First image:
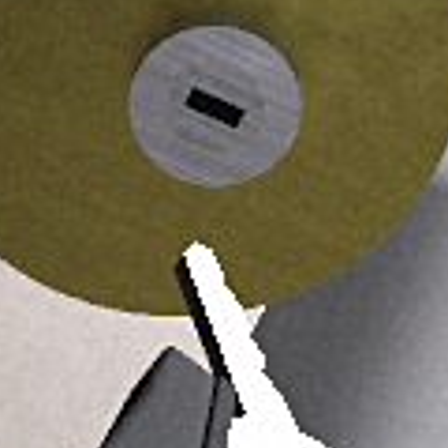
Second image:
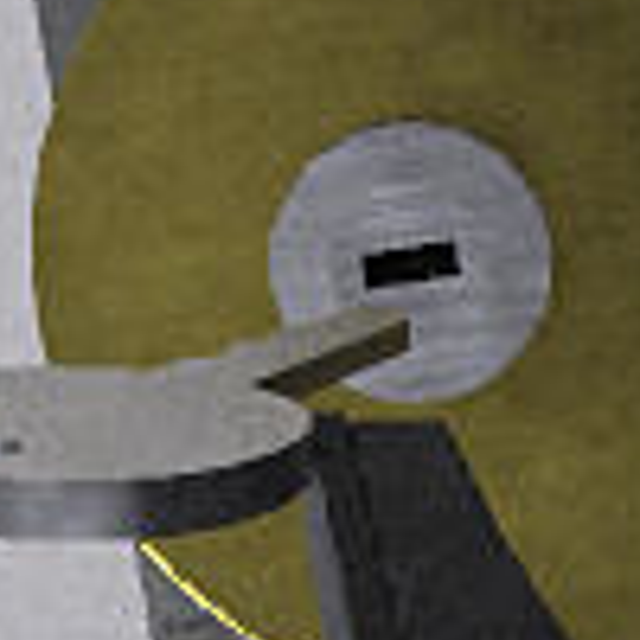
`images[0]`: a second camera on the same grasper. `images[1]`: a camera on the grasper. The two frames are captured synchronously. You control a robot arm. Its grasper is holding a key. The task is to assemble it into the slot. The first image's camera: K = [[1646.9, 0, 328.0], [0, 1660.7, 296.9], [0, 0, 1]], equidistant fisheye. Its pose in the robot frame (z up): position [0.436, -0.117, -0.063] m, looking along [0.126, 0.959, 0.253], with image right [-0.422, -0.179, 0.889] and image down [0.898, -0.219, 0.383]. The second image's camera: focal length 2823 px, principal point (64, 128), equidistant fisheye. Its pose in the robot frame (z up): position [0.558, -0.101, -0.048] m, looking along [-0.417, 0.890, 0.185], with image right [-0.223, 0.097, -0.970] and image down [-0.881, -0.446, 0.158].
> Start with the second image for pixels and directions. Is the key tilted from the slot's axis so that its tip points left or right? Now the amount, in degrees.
Right, 22°
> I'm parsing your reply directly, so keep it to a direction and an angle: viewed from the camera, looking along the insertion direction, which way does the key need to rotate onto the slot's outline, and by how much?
counterclockwise 11°
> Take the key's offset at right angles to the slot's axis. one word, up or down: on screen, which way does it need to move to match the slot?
down
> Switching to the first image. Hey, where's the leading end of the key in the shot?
(196, 253)
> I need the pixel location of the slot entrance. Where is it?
(214, 107)
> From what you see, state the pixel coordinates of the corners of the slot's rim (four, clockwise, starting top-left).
(193, 86), (246, 110), (236, 128), (183, 105)
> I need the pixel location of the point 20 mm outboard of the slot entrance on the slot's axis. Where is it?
(210, 173)
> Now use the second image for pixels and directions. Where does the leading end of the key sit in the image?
(380, 321)
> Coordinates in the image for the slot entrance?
(410, 264)
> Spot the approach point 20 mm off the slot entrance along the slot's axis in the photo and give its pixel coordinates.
(398, 315)
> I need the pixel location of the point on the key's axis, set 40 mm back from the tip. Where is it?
(81, 440)
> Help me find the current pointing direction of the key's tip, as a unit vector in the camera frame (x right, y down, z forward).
[0.51, -0.11, 0.85]
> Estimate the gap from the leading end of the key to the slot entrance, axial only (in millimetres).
35.4 mm
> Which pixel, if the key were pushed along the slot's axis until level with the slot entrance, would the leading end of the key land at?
(403, 230)
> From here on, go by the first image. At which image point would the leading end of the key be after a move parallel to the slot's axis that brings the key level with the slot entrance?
(206, 125)
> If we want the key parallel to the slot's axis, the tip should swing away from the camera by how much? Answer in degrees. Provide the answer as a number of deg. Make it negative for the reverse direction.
13
